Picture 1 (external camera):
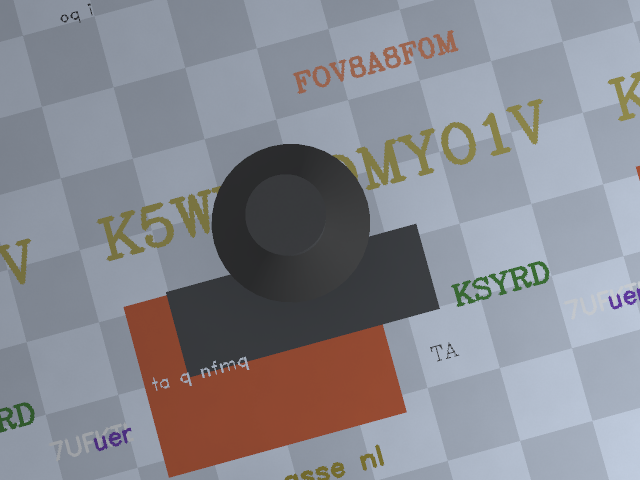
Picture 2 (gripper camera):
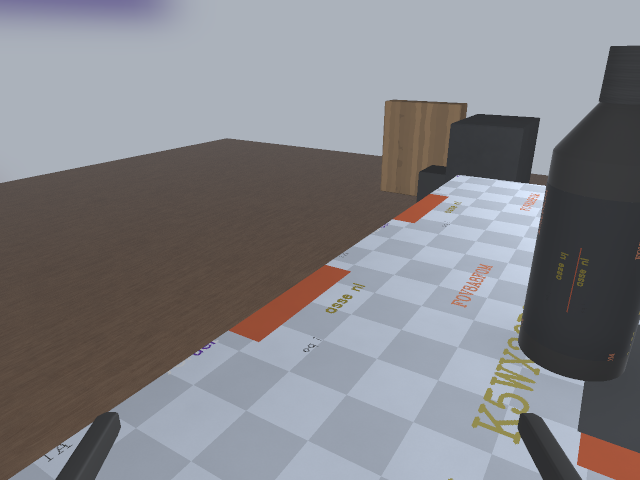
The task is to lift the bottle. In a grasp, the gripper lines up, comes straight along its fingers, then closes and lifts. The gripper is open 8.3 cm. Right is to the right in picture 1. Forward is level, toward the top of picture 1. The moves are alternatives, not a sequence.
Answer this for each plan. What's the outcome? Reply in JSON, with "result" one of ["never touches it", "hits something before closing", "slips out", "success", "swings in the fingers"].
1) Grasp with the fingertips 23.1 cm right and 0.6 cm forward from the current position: {"result": "slips out"}
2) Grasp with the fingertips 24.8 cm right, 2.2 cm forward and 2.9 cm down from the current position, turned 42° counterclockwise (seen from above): {"result": "success"}
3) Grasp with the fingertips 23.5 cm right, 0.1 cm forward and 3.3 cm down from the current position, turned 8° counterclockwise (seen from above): {"result": "slips out"}
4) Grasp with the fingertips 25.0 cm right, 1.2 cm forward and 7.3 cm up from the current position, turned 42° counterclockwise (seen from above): {"result": "slips out"}
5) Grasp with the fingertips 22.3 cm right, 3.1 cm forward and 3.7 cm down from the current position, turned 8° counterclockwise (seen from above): {"result": "hits something before closing"}
